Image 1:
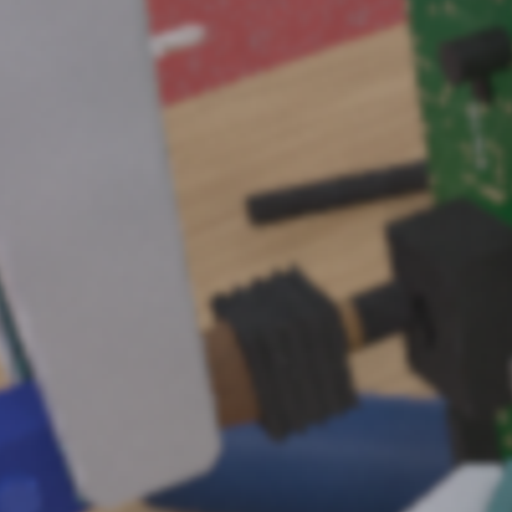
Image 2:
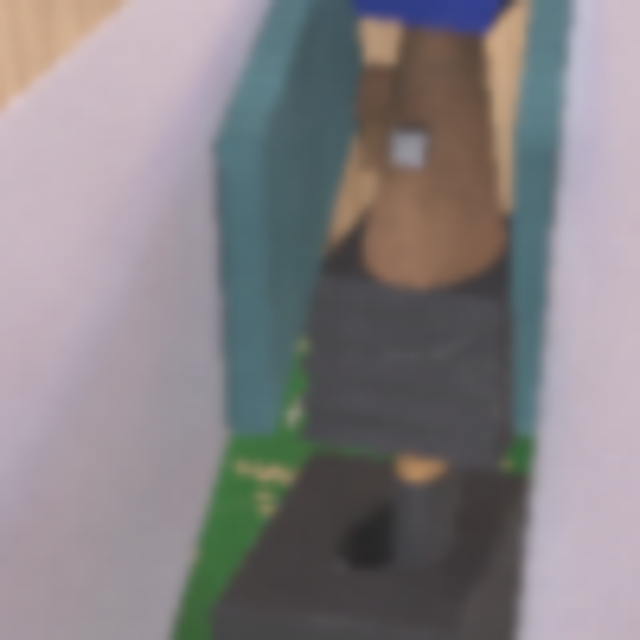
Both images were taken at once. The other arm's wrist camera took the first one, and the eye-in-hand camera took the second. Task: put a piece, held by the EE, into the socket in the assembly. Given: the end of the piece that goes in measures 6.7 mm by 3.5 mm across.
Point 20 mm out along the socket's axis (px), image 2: [369, 243]
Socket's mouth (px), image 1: [424, 322]
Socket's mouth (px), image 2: [378, 534]
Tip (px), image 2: [423, 543]
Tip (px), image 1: [404, 303]
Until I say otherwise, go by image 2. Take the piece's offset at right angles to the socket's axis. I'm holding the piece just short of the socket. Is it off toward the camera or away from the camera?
It's off toward the camera.
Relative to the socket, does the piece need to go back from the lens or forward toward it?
Back from the lens, 2.2 mm.
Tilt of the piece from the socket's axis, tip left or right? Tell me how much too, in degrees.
Left, 3.2°
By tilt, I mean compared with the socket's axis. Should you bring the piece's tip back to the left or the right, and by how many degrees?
The right, 3.2°
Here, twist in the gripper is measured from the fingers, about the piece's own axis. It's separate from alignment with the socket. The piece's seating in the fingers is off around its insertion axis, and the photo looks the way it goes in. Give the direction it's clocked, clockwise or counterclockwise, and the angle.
clockwise, 12.0°
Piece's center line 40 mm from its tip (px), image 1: [66, 442]
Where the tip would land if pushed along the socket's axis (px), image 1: [408, 302]
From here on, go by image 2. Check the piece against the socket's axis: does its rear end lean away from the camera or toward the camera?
Away
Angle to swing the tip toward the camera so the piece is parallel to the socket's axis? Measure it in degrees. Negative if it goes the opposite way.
-2.3
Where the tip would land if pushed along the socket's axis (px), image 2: [424, 551]
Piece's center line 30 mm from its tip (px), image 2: [440, 86]
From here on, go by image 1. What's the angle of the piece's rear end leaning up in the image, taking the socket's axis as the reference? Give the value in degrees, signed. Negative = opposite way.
-1.6
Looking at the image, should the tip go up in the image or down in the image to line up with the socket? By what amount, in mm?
Down, 2.7 mm
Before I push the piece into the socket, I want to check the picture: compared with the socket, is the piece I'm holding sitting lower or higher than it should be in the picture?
higher
